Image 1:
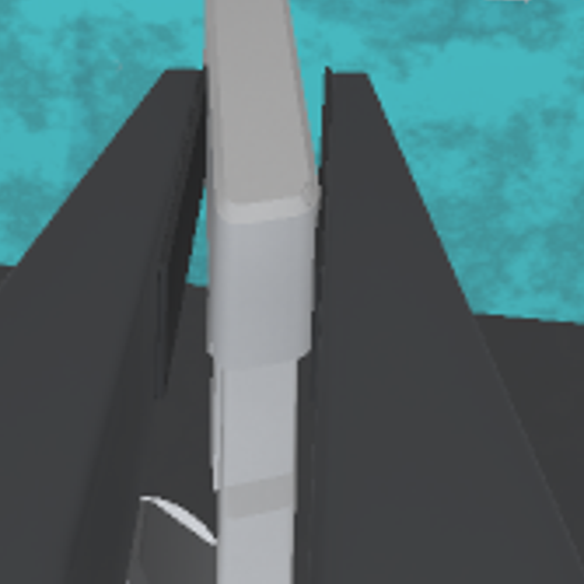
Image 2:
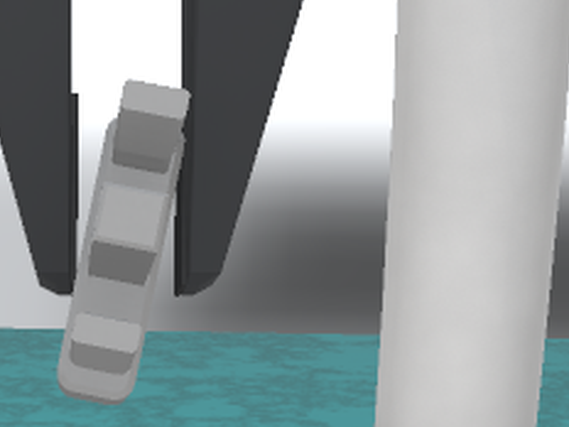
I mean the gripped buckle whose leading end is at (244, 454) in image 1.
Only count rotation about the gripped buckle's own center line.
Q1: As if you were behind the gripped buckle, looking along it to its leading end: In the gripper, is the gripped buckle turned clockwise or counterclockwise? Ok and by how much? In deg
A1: counterclockwise, 11.1 degrees

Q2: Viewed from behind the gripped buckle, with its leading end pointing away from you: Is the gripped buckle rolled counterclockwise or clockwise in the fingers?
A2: counterclockwise

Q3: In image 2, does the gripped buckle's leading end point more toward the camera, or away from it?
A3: toward

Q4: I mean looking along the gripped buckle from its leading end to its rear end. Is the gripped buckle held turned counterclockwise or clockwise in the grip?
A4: clockwise
